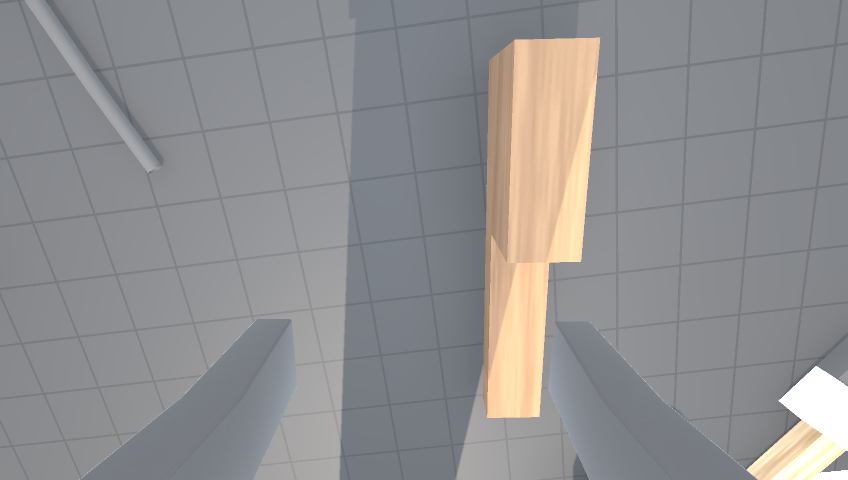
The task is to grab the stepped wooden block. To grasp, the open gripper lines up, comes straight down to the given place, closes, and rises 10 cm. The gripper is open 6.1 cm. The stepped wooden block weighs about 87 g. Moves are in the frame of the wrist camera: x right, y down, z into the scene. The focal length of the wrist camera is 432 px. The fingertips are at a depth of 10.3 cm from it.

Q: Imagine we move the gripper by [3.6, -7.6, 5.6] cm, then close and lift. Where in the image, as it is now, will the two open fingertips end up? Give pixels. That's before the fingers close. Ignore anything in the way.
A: [437, 106] and [603, 107]

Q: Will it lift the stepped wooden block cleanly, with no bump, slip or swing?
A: Yes.

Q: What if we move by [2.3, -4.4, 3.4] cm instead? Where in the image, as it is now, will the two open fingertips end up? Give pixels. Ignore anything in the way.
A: [398, 186] and [590, 188]

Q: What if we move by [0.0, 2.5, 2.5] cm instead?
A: [320, 414] and [526, 416]

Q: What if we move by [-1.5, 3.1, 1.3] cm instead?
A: [253, 456] and [481, 458]

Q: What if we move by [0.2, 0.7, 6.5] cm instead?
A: [351, 327] and [508, 329]

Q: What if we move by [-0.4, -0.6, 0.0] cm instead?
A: [277, 327] and [534, 329]
